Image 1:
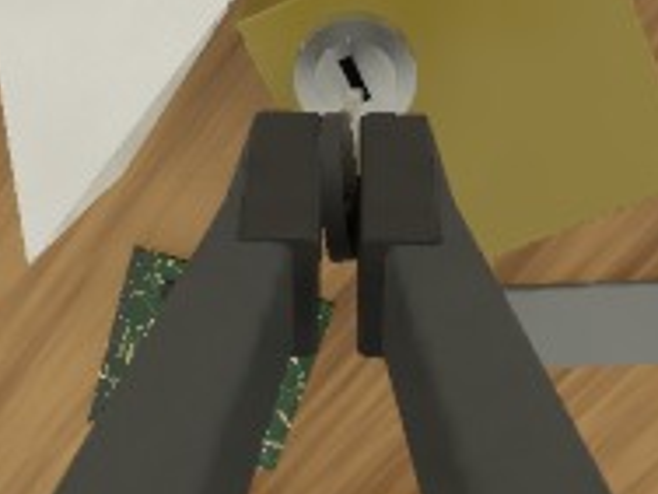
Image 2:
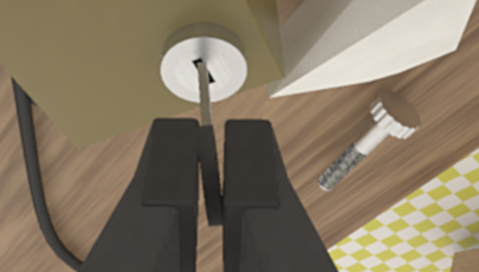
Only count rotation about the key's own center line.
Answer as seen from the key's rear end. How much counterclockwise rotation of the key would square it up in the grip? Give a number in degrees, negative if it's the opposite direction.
-6.5
